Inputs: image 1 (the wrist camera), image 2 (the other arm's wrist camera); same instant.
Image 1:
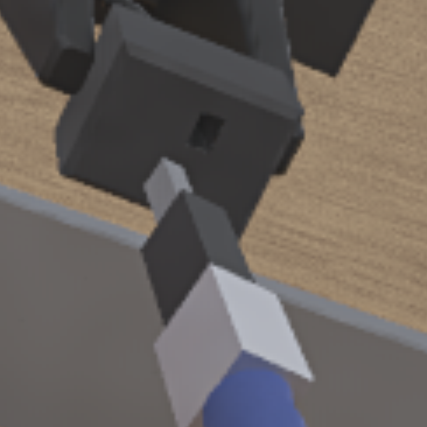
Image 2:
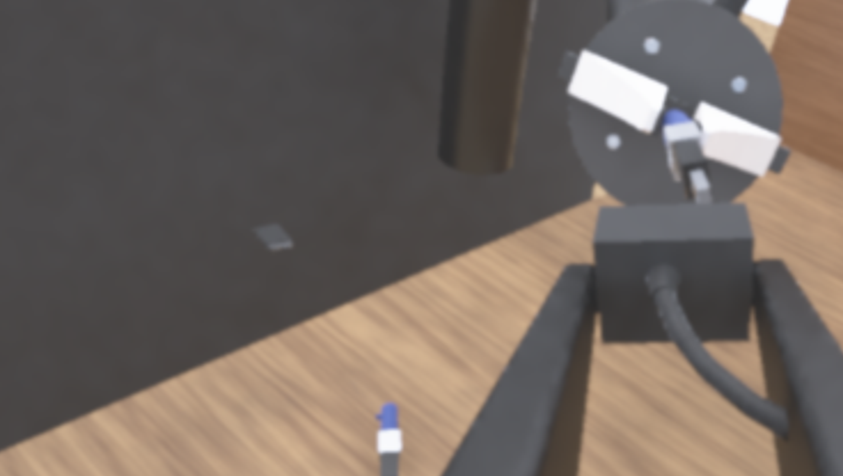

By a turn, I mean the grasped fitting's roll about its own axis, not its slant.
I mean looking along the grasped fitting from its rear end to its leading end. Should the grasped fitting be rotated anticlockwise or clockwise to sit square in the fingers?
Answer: Anticlockwise

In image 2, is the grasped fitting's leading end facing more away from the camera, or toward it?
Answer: Toward

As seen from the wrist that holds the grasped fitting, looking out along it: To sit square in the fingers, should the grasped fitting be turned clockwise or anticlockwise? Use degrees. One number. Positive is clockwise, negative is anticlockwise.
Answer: -32

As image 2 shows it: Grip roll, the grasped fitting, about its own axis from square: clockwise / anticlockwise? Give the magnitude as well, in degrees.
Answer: Anticlockwise, 32°
